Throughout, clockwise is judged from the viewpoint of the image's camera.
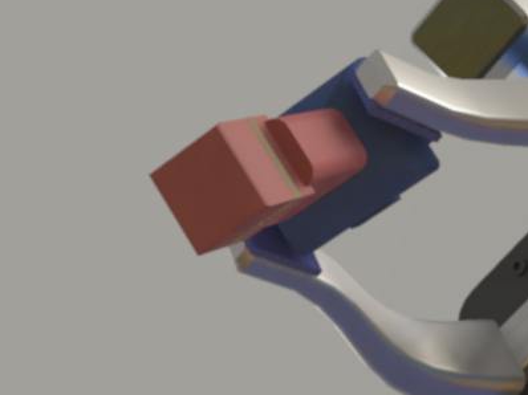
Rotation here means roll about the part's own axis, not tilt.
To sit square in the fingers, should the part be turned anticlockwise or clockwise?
Anticlockwise

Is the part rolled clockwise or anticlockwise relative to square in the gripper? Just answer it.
Clockwise

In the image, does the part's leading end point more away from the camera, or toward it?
Toward
